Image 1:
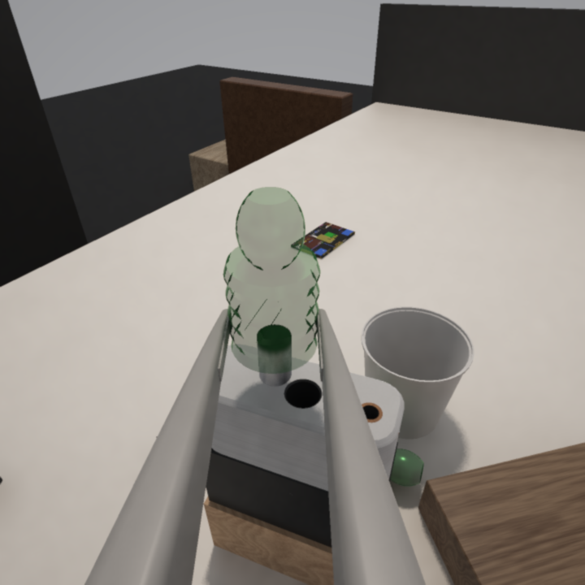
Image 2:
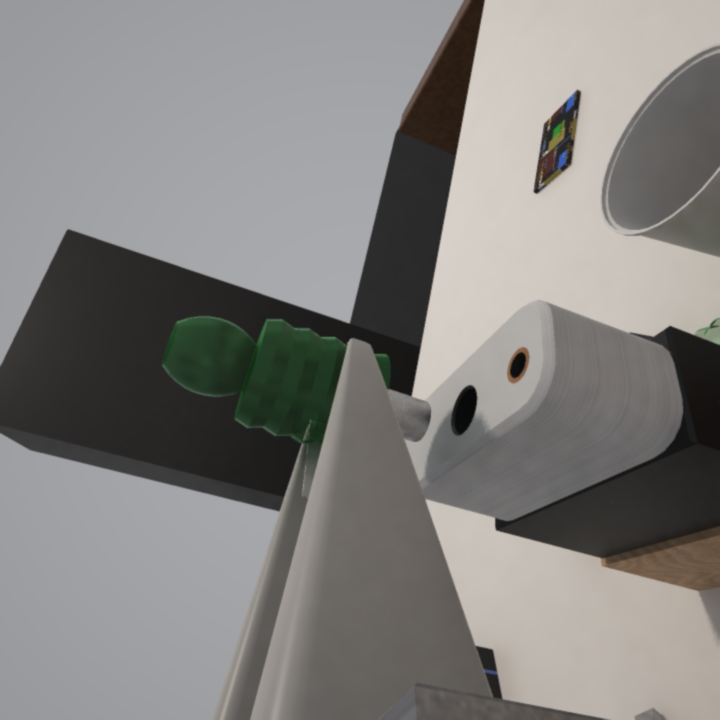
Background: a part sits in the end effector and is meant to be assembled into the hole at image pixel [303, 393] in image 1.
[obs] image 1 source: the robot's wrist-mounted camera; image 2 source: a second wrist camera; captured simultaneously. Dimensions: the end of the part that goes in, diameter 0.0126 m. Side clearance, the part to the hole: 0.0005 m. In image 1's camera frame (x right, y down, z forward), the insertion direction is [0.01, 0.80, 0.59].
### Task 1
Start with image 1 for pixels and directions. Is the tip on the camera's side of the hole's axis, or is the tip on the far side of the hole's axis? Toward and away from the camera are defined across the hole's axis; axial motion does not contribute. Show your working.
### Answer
Image 1: tip at (275, 374), hole at (303, 393)
Image 2: tip at (421, 422), hole at (463, 410)
Let g be the gap along the axis, d the offset away from image 1's camera, and s the offset to the right in image 1
s ≈ -10.6 mm
In image 1 it looks 6.9 mm out along the axis: 0.65 g + 0.76 d + 0.03 s = 6.9
In image 2 it looks 10.6 mm out along the axis: 0.91 g + 0.34 d - 0.24 s = 10.6
Solving: g = 7.8 mm, d = 2.8 mm
Answer: far side
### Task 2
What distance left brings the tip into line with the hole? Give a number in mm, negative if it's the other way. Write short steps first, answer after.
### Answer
Tip at (275, 374), hole at (303, 393)
Gap along the axis ≈ 7.8 mm
Pushed straight in, it lands at (276, 388)
Its miss has a component of 26.9 px left
Scale that way ≈ 2.53 px/mm
Offset = 26.9 / 2.53 = 10.6 mm
Answer: -10.6
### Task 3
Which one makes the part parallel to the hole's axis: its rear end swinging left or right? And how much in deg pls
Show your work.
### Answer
Tip at (275, 374)
50 mm back along its center line: (271, 266)
If it were straight, that would be at (270, 266)
The difference has a component of 1.6 px right
At about 3.12 px/mm, that's 1.6 / 3.12 = 0.5 mm
Its rear end leans asin(0.5 / 50) = 1° that way, so its tip points left
Answer: left, 1°
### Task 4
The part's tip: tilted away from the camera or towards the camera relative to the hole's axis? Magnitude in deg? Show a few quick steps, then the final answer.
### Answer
Tip at (275, 374)
50 mm back along its center line: (271, 266)
If it were straight, that would be at (270, 266)
The difference has a component of 0.0 px towards the camera
At about 1.71 px/mm, that's 0.0 / 1.71 = 0.0 mm
Its rear end leans asin(0.0 / 50) = 0° that way
Answer: 0°
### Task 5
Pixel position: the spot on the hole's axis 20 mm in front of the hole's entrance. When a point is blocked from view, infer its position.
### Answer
(303, 356)
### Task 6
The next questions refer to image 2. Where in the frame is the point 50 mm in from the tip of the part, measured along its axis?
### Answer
(258, 371)
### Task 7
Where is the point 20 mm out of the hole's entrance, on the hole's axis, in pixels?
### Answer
(399, 390)
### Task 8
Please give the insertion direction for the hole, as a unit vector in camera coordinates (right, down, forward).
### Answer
[0.93, 0.30, 0.22]
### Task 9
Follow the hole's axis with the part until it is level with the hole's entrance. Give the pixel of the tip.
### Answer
(445, 429)
